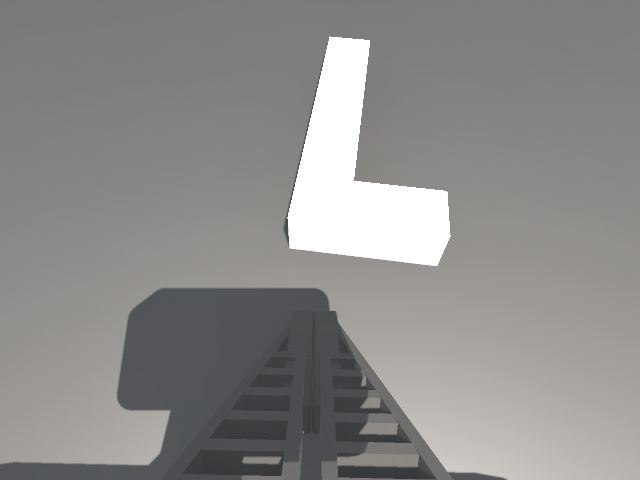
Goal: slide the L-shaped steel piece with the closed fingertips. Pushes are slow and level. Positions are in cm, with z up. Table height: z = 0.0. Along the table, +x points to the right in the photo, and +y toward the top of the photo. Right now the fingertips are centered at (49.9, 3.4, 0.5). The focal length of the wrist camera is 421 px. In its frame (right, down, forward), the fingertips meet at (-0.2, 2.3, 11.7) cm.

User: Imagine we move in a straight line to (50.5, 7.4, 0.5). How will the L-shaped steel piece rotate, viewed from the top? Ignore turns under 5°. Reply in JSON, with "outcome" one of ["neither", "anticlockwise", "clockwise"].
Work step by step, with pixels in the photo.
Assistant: The push goes from (314, 321) to (333, 212).
In the photo, it goes mostly up.
The center of mass is at (347, 145). Projected to the push's height, it's at (346, 151).
The push's line passes through the center of mass.
Pushing up, through the center of mass, slides it with almost no turn.
Answer: {"outcome": "neither"}
